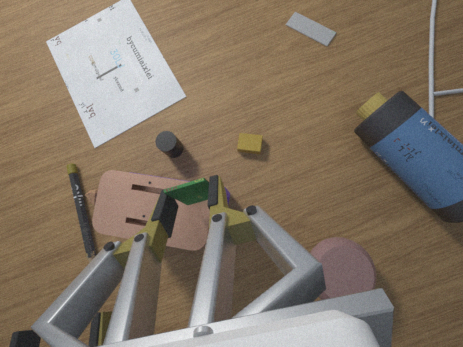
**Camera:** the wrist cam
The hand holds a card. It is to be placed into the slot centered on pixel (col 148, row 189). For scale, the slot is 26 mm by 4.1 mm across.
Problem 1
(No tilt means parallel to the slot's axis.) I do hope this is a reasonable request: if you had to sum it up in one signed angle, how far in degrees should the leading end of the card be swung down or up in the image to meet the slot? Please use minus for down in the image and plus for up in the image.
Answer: +14°

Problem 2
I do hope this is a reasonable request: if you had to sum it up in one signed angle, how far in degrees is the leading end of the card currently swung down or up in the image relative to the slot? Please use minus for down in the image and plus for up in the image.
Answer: -14°

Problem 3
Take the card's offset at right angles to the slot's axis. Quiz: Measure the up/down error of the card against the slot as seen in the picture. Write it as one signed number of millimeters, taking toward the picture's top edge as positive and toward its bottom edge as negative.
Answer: -6 mm

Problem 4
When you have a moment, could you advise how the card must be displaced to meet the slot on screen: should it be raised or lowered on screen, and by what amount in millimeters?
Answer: Raised, 6 mm

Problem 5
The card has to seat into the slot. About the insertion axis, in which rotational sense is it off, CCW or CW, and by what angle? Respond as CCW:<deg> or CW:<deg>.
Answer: CCW:23

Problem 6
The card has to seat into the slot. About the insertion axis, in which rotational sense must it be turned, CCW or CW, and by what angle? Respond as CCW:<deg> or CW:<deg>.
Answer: CW:23

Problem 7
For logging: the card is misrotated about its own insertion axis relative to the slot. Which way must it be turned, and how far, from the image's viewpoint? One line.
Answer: clockwise 23 degrees

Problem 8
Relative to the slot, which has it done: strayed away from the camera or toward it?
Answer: toward

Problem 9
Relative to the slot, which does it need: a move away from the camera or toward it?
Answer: away

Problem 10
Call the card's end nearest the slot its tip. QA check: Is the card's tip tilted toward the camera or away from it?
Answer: The tip is tilted 9° toward the camera.

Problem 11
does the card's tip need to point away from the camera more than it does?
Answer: yes
